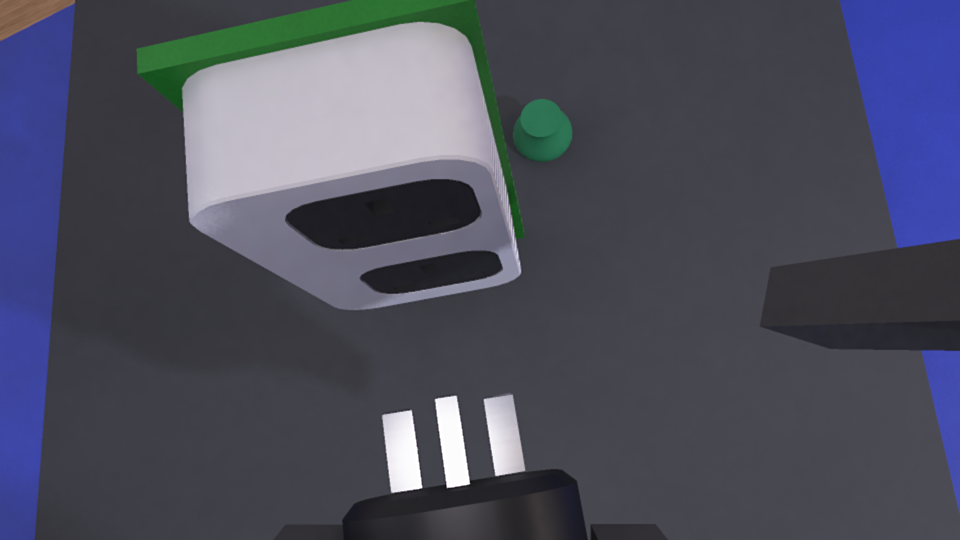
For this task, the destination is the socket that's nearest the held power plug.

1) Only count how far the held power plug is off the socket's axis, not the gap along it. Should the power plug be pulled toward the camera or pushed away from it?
pushed
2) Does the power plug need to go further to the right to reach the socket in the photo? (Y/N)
N
